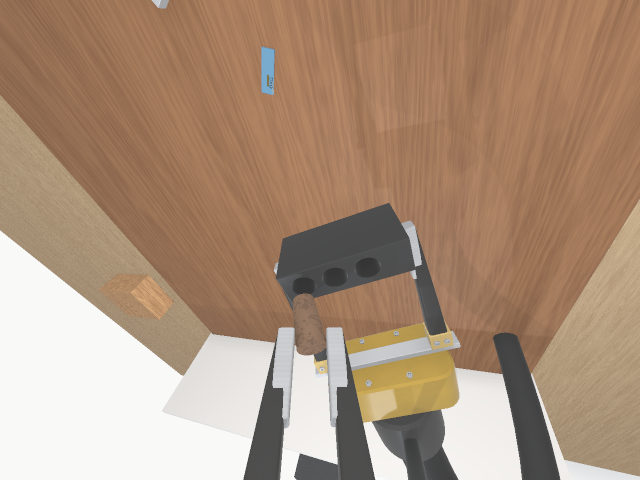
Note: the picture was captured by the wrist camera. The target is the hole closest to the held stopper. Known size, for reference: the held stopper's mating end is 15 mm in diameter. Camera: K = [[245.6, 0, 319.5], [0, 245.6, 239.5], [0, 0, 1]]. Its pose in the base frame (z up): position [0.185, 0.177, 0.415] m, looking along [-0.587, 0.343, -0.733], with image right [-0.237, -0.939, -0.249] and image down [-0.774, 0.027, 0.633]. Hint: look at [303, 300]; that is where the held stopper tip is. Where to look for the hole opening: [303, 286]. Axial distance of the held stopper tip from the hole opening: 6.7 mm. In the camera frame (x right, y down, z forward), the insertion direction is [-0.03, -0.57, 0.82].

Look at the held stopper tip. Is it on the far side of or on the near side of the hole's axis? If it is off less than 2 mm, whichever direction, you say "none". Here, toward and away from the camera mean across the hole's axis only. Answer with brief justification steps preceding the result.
Tip at [303, 300], hole at [303, 286]
Gap along the axis ≈ 6.7 mm
Pushed straight in, it lands at [303, 292]
Its miss has a component of 5.7 px to the far side
Scale that way ≈ 1.14 px/mm
Offset = 5.7 / 1.14 = 5.0 mm
Final answer: Far side
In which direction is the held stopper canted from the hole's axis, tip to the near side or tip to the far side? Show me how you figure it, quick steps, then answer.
If it were straight, the held stopper would be seen about 49° from end-on
It's seen about 54° from end-on
Its back end leans 54 - 49 = 5° to the far side, so its tip points to the near side
Final answer: Near side
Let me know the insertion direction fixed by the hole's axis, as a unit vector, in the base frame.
[-0.03, 0.29, -0.96]
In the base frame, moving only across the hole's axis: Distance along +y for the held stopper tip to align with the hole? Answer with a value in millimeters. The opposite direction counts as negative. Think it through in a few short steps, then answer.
Move right ≈ 0.1 mm, along [-0.30, -0.92, -0.27]
Move to the far side ≈ -4.9 mm, along [-0.95, 0.28, 0.12]
y: 0.1 × -0.92 + -4.9 × 0.28 = -1.5 mm
Final answer: -1.5
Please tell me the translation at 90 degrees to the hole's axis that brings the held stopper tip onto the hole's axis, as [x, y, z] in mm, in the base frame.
[4.7, -1.5, -0.6]
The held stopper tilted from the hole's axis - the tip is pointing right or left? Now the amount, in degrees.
11° left
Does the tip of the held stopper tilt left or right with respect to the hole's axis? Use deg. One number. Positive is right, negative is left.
-11
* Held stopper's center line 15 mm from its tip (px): [307, 322]
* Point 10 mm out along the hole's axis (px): [303, 299]
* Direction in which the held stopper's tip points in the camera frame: [-0.20, -0.62, 0.75]
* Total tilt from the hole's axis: 11°
